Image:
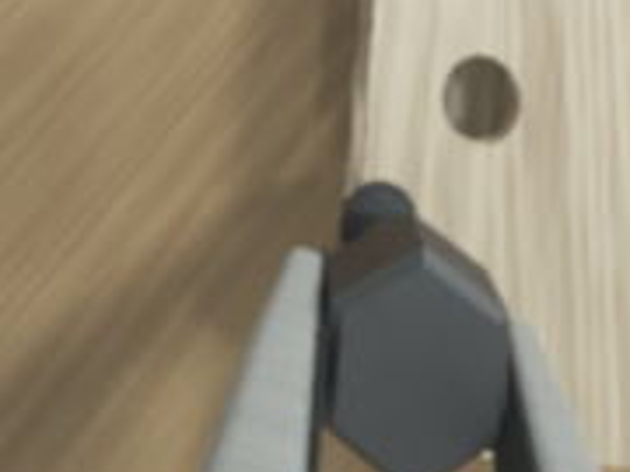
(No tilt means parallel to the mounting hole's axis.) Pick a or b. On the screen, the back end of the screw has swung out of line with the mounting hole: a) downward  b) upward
a

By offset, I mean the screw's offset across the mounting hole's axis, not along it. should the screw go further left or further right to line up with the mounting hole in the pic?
further right

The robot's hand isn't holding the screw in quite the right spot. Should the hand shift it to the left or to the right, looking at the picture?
It should shift it to the right.

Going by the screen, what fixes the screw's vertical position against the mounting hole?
Bring it higher

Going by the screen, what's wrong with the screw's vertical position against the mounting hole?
It's low
